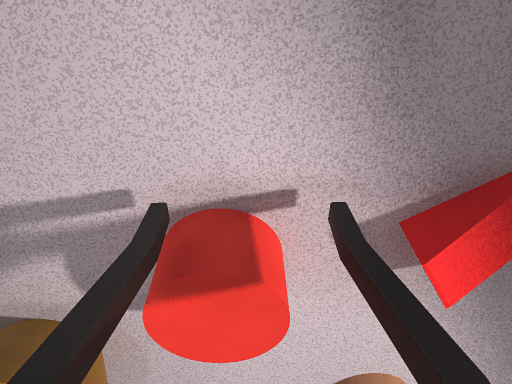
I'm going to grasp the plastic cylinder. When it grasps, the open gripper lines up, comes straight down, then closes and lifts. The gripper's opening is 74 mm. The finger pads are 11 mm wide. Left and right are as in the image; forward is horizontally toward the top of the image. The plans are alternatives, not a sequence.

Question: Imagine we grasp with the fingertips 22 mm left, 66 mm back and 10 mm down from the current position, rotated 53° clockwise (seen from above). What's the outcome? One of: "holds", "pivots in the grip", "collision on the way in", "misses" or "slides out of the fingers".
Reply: collision on the way in

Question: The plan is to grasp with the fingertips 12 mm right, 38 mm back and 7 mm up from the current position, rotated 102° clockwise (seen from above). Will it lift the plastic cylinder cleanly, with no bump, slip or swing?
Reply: No.
